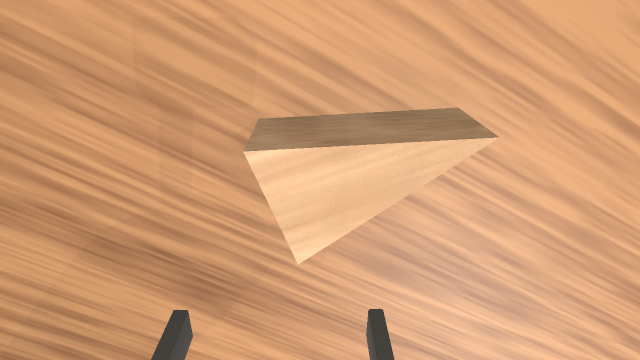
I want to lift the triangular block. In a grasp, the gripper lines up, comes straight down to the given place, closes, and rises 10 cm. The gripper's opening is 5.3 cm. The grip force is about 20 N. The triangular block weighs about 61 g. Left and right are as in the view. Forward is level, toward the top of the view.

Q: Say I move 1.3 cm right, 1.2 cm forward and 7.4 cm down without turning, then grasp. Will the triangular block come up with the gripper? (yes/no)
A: no
